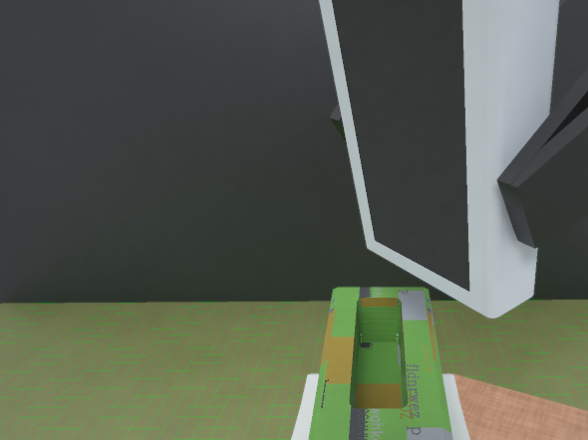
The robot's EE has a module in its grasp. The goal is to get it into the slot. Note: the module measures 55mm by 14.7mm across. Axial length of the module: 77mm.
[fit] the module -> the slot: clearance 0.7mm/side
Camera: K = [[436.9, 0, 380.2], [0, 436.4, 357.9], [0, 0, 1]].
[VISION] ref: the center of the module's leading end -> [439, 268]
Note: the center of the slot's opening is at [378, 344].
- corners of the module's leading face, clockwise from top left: [366, 247], [401, 231], [534, 295], [492, 320]
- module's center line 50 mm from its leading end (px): [422, 52]
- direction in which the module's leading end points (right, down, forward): [0.16, 0.74, 0.65]
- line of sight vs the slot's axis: 52°
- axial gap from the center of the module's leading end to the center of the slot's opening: 27.0 mm
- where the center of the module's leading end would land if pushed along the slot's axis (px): [432, 345]
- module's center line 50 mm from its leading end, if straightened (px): [460, 48]
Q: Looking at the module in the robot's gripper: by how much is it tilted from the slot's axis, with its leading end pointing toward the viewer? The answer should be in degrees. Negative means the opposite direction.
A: -3
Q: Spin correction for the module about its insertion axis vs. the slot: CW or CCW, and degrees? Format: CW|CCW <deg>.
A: CW 34
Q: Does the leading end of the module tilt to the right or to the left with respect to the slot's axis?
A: right
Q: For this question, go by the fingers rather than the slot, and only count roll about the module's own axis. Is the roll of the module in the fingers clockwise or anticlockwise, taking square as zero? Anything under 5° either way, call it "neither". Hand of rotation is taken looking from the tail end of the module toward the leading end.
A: neither
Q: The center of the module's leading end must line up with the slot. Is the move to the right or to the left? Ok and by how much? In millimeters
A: left, 16.9 mm
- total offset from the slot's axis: 16.9 mm
